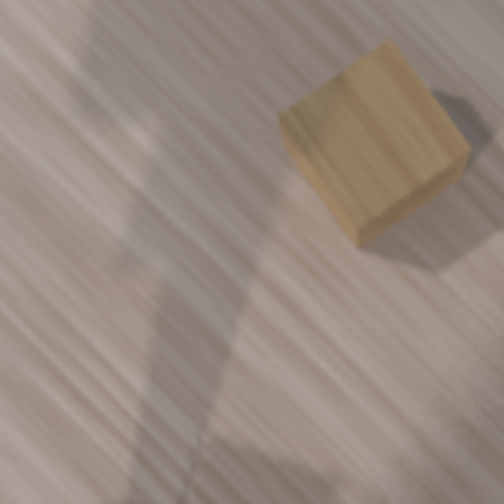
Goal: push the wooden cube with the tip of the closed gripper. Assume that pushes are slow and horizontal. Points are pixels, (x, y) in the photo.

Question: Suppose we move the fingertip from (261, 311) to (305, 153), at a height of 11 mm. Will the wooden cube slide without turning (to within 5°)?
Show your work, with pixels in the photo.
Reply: In the photo, it goes mostly up.
The center of mass is at (373, 148).
The push's line passes left of the center of mass.
Pushing up, left of the center of mass, turns it clockwise.
Answer: No
